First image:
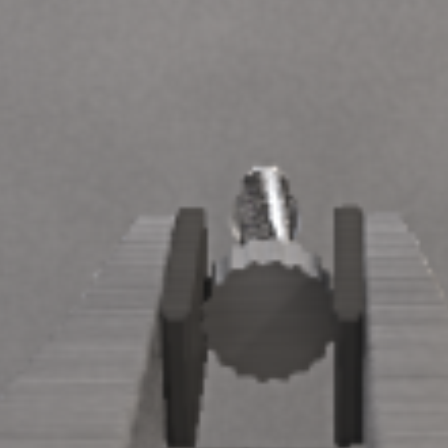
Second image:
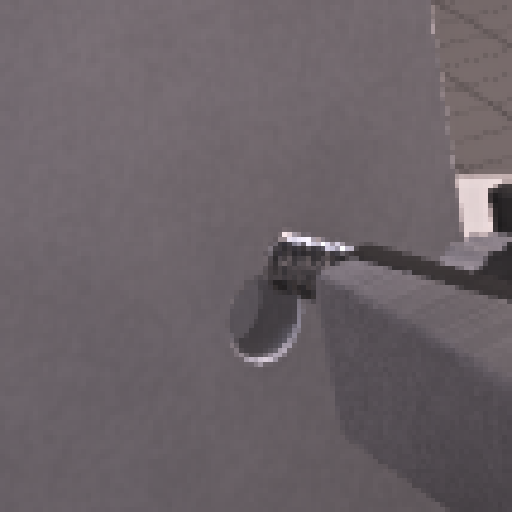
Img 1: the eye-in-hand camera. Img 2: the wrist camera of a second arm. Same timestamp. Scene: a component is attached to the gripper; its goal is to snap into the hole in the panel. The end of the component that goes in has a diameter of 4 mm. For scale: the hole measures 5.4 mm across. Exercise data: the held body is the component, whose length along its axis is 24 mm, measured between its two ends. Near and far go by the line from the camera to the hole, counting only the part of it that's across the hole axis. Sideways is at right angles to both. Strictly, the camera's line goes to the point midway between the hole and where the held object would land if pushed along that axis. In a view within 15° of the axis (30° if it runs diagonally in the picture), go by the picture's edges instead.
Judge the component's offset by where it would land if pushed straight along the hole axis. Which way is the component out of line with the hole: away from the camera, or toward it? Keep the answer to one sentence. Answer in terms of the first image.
It is out of line toward the camera.
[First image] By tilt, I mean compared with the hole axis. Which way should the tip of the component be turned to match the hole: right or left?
Right
